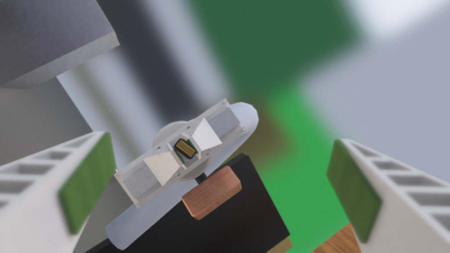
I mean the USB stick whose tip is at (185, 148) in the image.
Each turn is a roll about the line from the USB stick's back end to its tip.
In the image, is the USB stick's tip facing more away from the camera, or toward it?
toward
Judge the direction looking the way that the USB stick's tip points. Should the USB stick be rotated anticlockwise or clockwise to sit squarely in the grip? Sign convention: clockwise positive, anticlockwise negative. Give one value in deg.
-17
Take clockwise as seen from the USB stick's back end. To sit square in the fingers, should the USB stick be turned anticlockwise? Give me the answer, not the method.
yes
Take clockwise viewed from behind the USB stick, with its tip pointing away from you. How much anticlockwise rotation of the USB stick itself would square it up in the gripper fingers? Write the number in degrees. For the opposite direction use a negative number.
17
